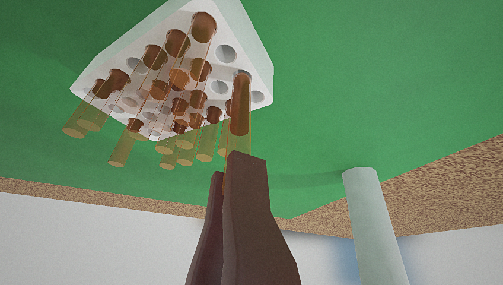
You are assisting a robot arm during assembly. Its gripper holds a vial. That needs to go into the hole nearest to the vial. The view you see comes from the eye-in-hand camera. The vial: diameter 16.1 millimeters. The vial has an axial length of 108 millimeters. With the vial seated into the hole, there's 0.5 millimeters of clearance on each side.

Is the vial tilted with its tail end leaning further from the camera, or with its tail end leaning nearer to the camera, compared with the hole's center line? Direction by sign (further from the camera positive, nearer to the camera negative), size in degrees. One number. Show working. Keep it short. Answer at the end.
Tip at (242, 80)
50 mm back along its center line: (240, 119)
If it were straight, that would be at (235, 123)
The difference has a component of 4.5 px nearer to the camera
At about 0.82 px/mm, that's 4.5 / 0.82 = 5.5 mm
Its tail end leans asin(5.5 / 50) = 6° that way, so its tip points further from the camera
So: -6
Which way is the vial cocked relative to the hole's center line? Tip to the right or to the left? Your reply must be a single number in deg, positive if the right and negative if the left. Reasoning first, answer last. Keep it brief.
Tip at (242, 80)
50 mm back along its center line: (240, 119)
If it were straight, that would be at (235, 123)
The difference has a component of 3.6 px to the right
At about 1.33 px/mm, that's 3.6 / 1.33 = 2.7 mm
Its tail end leans asin(2.7 / 50) = 3° that way, so its tip points to the left
So: -3
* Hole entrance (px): (241, 78)
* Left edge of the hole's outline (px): (232, 76)
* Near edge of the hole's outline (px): (243, 70)
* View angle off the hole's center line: 40 deg
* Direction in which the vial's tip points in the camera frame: [0.00, -0.78, 0.62]
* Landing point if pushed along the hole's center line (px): (242, 76)
